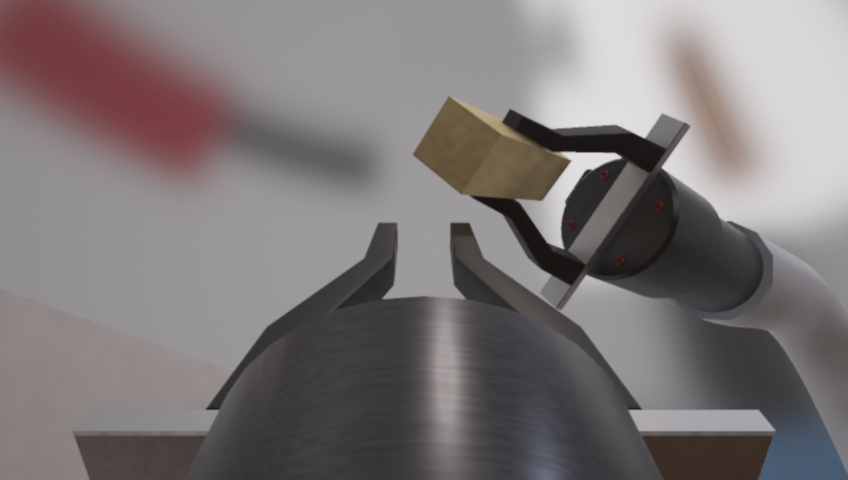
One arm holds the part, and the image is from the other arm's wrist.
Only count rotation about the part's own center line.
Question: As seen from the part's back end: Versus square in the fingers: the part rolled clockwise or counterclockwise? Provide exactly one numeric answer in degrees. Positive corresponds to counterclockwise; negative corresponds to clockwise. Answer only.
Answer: +4.3
